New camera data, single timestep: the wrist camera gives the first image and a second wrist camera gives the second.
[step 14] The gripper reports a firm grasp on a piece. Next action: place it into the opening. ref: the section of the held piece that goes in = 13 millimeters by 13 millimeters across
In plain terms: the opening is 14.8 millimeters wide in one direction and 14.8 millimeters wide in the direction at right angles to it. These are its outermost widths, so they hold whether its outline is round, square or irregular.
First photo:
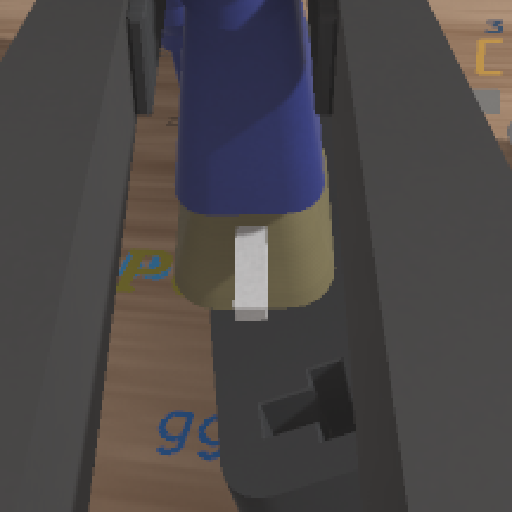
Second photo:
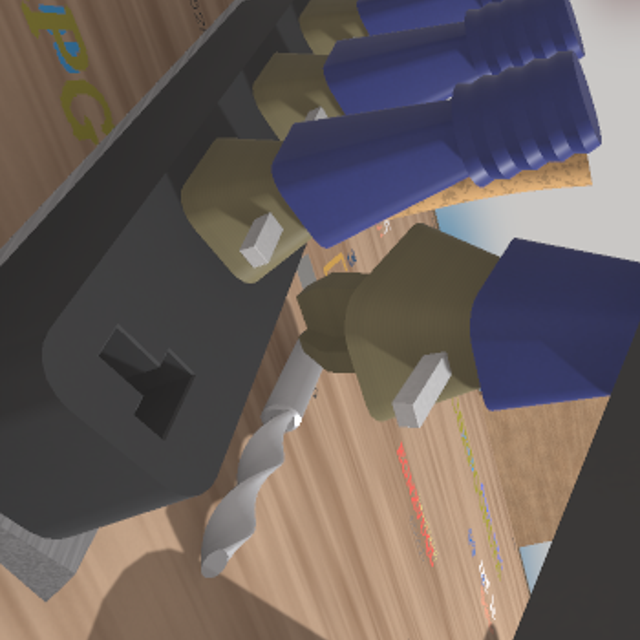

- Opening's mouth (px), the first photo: [305, 406]
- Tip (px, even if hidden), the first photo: [258, 275]
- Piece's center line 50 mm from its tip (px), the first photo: [243, 33]
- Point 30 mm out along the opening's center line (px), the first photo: [249, 265]
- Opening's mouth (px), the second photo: [146, 374]
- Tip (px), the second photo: [309, 314]
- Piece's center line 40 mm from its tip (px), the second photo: [558, 323]
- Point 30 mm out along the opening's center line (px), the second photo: [330, 314]
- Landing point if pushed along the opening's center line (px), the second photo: [153, 364]
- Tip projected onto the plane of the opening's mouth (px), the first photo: [304, 394]
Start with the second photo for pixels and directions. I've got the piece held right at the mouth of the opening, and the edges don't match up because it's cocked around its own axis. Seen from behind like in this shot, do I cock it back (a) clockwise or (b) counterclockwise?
b
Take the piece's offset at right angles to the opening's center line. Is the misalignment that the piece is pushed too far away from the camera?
Yes
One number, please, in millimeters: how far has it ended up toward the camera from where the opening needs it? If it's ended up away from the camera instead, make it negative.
-2 mm
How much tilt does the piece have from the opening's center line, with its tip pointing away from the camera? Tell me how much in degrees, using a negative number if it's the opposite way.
6
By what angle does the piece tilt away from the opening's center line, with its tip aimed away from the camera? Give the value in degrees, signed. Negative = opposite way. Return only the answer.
6
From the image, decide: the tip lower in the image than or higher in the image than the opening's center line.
Higher
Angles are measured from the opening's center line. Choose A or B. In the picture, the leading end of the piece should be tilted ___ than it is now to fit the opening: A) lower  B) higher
A
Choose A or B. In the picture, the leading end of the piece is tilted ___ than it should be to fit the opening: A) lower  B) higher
B
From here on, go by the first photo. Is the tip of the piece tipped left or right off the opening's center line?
Left
